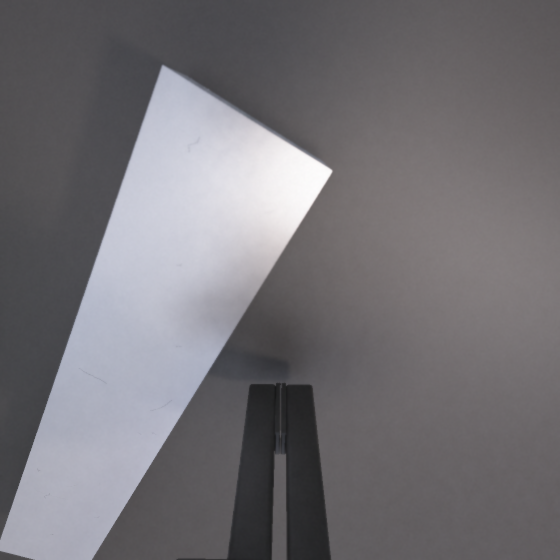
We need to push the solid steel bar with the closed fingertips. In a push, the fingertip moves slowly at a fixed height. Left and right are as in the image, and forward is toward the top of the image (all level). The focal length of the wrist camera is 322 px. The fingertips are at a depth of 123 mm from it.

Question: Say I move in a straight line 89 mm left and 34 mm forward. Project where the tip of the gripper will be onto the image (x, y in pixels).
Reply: (15, 315)

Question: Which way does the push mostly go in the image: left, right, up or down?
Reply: left

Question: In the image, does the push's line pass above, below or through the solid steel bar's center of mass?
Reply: Above it

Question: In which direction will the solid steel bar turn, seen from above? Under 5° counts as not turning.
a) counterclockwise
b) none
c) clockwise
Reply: a

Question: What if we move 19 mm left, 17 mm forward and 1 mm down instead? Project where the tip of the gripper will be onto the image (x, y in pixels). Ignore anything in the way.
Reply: (228, 354)
